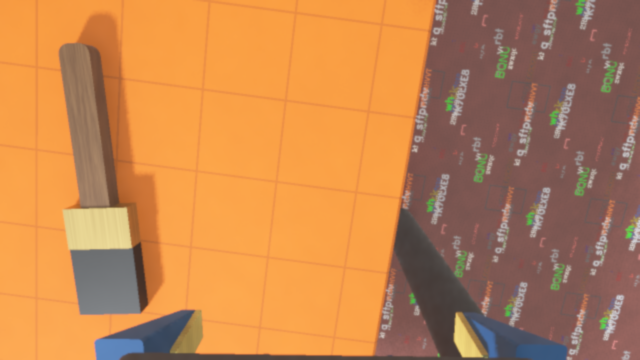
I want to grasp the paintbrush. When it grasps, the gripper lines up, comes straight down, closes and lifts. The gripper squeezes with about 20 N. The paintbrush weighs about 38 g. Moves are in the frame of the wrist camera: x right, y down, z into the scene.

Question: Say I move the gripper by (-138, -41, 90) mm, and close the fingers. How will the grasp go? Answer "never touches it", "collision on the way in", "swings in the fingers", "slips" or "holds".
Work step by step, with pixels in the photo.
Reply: Open fingertips: (23, 208) and (185, 209)
Their height above the table: 9 mm
Way in: clear.
The fingers overlap it by 4 mm from their tips.
Width at the pads: 40 mm
Once gripped, the pads press on it head-on.
Weight: about 38 g
Center of mass: (100, 206), 1 mm horizontally from the middle of where it's gripped
The pads can hold that.
Answer: holds

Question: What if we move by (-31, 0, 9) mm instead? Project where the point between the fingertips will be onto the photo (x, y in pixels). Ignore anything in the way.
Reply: (254, 317)

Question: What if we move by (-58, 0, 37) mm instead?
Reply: (210, 298)
